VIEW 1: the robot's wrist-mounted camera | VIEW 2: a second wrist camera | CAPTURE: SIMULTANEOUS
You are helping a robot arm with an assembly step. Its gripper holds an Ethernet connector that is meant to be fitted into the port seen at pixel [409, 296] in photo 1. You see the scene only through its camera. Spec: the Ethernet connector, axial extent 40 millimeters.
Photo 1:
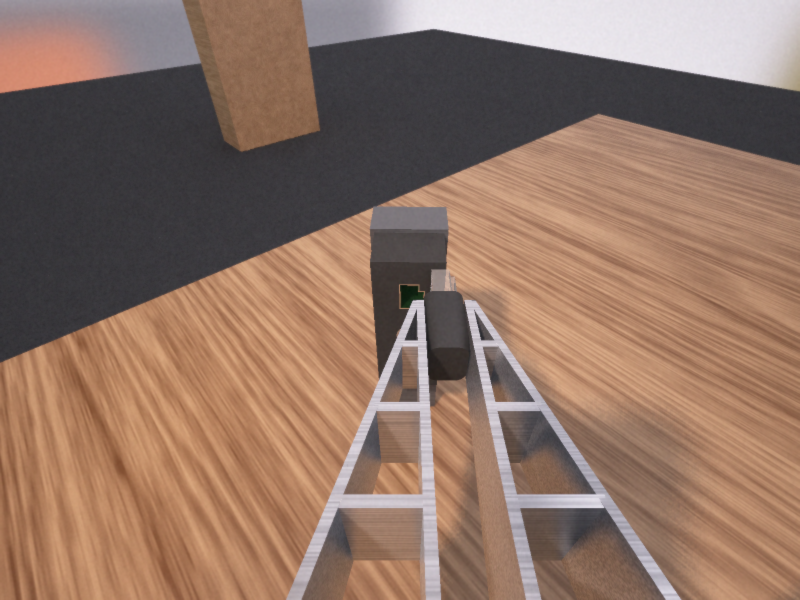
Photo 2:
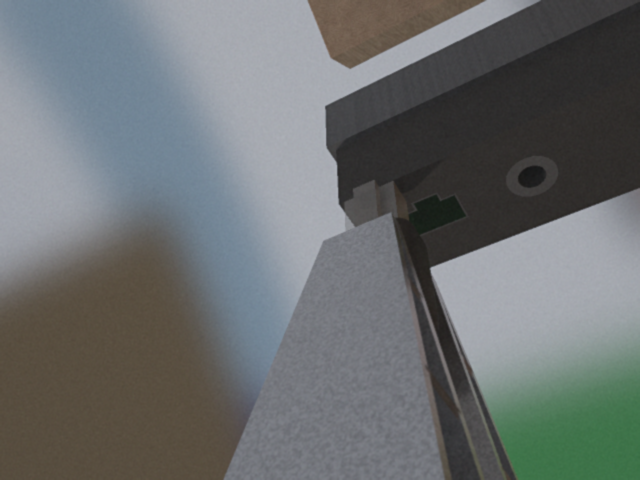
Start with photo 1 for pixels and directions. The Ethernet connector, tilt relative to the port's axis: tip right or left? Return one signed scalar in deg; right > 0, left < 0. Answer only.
-1.1
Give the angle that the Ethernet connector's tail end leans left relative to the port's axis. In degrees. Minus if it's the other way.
-1.1
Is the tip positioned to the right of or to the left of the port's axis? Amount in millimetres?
Right, 11.9 mm
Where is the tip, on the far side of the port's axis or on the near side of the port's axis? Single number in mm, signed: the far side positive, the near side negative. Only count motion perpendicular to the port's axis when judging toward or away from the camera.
-8.7
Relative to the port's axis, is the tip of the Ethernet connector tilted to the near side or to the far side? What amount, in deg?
0.0 degrees
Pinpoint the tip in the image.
[439, 281]
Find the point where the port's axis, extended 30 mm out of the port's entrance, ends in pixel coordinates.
[407, 354]
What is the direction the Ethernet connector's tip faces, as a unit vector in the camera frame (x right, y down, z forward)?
[0.00, -0.67, 0.74]
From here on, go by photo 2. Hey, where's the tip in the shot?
[375, 201]
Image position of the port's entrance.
[435, 216]
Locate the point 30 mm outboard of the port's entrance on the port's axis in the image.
[455, 319]
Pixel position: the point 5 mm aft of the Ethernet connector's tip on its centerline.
[376, 216]
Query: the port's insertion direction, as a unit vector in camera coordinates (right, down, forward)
[-0.01, -0.68, 0.73]
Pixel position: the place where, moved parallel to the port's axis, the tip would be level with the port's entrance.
[374, 197]
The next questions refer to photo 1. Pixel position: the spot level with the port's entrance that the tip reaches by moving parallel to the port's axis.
[439, 279]
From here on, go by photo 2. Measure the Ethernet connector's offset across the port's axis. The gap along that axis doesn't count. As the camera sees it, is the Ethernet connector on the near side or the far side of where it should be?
the near side
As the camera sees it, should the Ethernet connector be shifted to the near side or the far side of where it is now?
the far side
